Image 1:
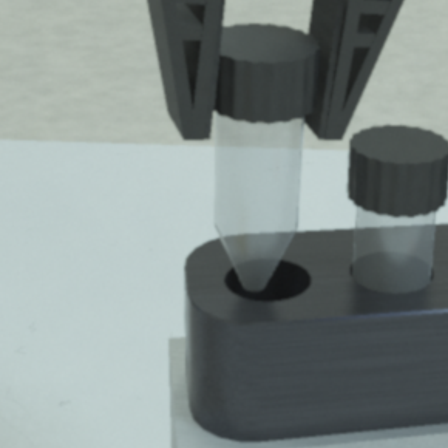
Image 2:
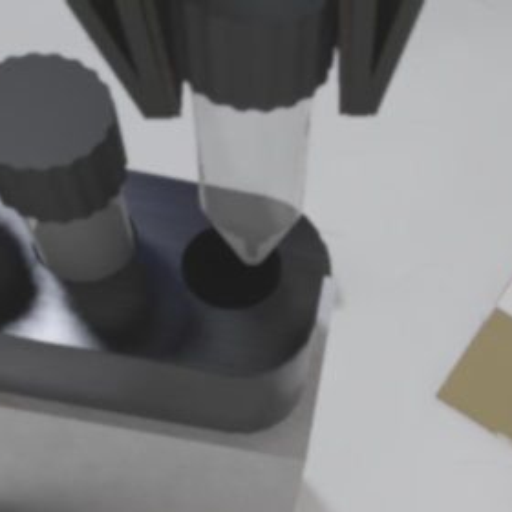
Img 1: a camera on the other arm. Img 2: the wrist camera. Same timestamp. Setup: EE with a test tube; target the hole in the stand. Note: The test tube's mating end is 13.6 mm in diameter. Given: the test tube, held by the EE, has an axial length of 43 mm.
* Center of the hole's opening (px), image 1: (268, 279)
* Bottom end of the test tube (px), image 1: (254, 285)
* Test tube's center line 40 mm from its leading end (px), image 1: (262, 61)
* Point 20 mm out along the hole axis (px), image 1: (270, 171)
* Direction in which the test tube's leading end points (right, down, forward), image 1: [-0.09, 0.89, 0.45]
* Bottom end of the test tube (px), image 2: (252, 255)
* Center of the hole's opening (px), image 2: (231, 265)
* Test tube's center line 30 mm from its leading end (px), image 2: (252, 81)
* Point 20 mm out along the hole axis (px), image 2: (227, 171)
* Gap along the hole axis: 0.2 mm
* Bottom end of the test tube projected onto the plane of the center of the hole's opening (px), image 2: (252, 256)
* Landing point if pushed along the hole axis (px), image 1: (254, 287)
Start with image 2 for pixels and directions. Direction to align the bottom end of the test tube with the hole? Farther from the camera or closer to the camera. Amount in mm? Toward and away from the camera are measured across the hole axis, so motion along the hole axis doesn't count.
Closer, 1.7 mm
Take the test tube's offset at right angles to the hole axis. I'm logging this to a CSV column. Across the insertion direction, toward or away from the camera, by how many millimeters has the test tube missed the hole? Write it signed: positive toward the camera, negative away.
-1.7
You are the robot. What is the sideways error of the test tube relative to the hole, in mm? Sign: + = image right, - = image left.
+3.1 mm
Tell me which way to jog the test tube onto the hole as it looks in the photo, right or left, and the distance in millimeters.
Left, 3.1 millimeters
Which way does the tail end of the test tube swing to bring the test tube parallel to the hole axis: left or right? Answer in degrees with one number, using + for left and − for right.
0
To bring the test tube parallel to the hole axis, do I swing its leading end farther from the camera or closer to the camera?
Farther
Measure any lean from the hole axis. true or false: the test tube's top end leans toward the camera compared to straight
false
